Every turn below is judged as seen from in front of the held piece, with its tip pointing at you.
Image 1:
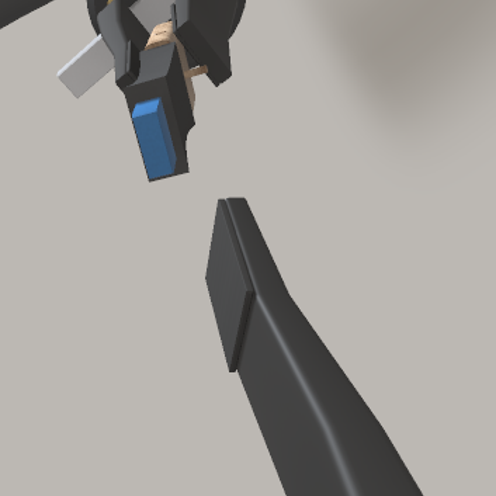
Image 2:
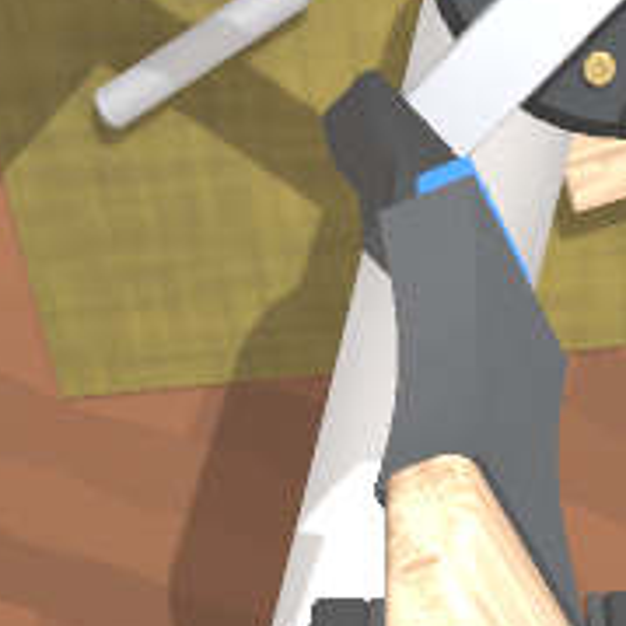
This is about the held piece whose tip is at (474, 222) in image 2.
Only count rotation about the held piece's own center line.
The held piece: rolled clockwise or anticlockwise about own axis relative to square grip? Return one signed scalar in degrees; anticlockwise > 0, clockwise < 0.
-23.6
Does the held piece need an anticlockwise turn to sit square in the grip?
yes
